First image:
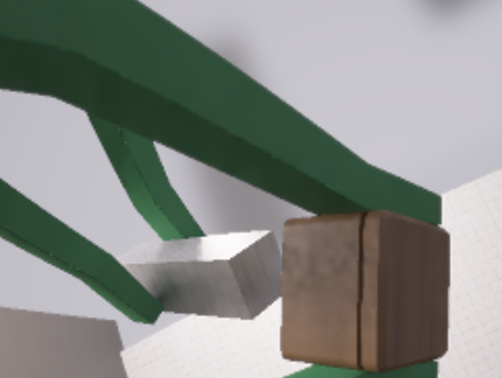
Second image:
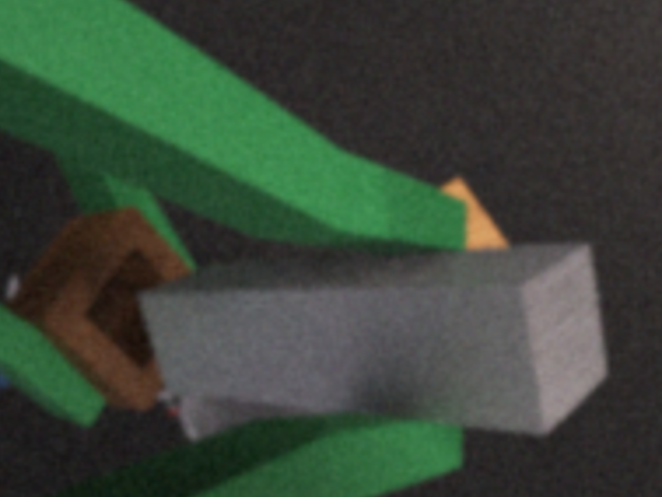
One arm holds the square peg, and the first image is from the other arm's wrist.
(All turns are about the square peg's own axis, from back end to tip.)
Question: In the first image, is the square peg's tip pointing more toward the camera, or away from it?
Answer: Toward

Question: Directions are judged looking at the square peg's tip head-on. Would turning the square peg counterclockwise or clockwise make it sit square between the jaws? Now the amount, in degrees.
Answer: 21.4 degrees counterclockwise

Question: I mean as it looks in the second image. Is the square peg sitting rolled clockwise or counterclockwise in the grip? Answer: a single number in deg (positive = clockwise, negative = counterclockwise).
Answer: -21.4
